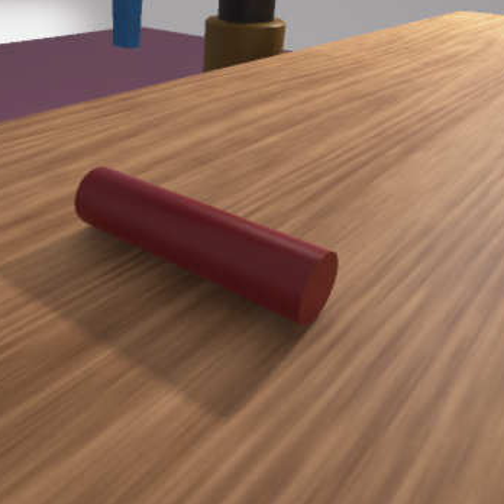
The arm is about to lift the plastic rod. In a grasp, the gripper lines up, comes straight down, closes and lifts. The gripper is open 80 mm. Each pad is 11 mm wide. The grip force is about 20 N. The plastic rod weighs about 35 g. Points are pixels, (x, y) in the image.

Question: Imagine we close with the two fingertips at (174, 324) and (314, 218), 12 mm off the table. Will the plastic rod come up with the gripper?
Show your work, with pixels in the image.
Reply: Way in: clear.
The fingers overlap it by 11 mm from their tips.
Width at the pads: 22 mm
Once gripped, the pads press on it about 5° from head-on.
Weight: about 35 g
Center of mass: (192, 235), 25 mm horizontally from the middle of where it's gripped
The pads can hold that.
Answer: Yes.
